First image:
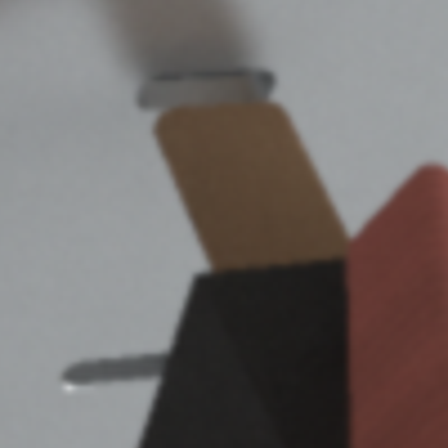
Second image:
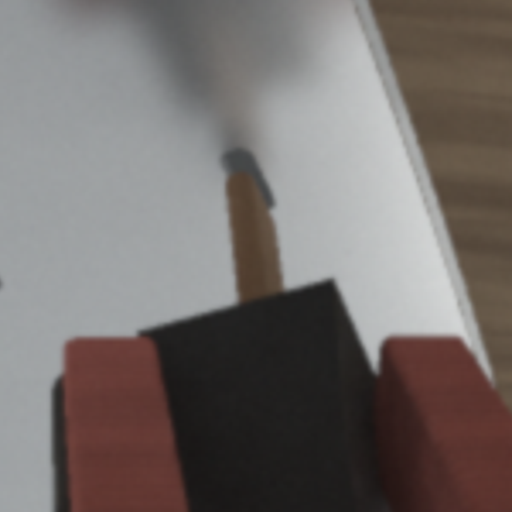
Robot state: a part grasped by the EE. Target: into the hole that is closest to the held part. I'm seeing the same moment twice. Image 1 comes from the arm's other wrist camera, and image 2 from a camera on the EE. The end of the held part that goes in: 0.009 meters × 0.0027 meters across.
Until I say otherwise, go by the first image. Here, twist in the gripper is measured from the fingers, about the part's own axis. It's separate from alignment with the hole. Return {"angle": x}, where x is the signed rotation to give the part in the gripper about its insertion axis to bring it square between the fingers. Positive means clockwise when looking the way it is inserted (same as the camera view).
{"angle": 25}
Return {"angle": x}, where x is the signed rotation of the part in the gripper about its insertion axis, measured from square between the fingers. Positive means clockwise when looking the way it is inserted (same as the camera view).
{"angle": -25}
